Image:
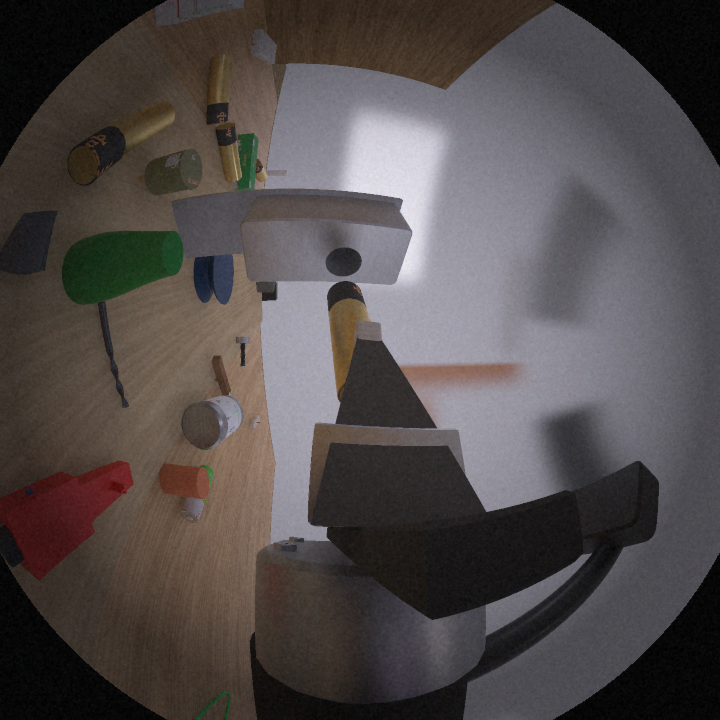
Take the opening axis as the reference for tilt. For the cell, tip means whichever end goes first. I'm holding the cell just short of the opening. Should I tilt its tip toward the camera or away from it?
Toward the camera.
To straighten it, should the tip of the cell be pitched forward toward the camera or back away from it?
The tip should be pitched forward toward the camera.
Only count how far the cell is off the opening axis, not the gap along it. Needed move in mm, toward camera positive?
6.0 mm
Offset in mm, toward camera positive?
-6.0 mm
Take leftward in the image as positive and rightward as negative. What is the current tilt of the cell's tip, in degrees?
2°
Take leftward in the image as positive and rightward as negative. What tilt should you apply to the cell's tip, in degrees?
-2°
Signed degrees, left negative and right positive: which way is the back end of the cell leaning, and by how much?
+2°
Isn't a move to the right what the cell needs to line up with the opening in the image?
Yes
